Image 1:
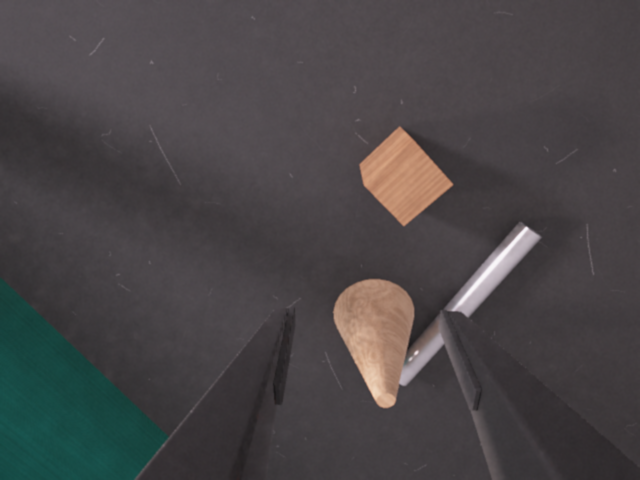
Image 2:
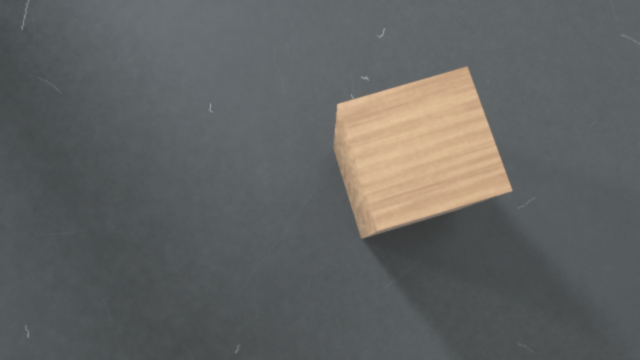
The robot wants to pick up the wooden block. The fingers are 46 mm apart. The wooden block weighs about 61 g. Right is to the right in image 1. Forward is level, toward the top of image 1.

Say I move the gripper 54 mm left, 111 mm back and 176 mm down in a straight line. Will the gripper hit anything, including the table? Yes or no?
No
